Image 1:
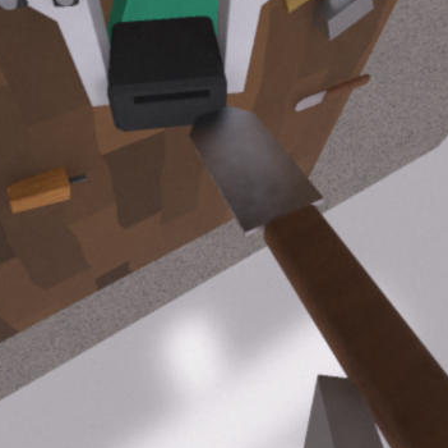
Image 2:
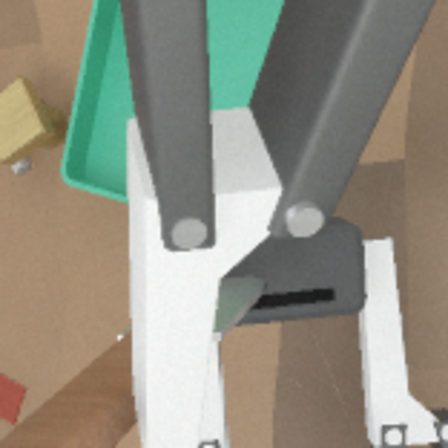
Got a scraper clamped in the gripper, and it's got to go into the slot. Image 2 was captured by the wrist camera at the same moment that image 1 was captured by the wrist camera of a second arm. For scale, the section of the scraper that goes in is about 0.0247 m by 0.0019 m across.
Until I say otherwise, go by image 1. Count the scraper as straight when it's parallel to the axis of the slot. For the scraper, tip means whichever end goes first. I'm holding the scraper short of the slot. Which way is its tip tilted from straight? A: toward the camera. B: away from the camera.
B
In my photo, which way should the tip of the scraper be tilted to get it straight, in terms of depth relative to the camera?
Toward the camera
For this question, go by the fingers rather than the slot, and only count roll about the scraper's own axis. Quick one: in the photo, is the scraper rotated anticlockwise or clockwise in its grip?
It's rotated anticlockwise in its grip.
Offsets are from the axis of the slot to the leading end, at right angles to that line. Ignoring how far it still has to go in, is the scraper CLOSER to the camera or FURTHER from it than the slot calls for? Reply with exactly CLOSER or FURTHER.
FURTHER
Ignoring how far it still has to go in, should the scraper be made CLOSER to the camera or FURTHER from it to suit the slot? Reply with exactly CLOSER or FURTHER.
CLOSER
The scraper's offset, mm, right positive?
13.5 mm
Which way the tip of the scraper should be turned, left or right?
It should be turned to the right.
